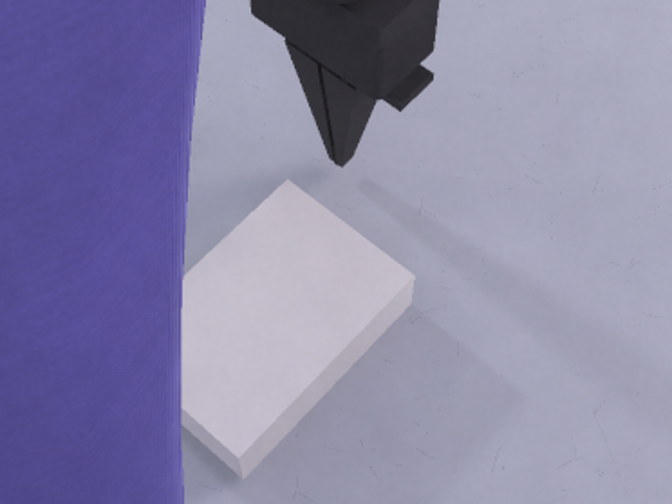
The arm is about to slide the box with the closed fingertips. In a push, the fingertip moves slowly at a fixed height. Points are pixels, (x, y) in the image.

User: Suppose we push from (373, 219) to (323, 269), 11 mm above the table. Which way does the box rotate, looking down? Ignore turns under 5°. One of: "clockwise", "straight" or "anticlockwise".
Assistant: straight
